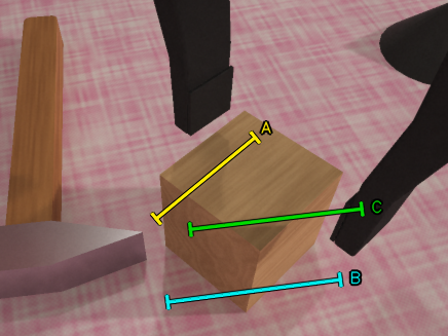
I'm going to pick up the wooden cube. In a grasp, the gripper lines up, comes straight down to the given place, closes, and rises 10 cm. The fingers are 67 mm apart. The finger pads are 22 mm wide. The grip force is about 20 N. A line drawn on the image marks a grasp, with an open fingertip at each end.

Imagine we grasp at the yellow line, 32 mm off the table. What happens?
It's held firmly, and lifts cleanly.
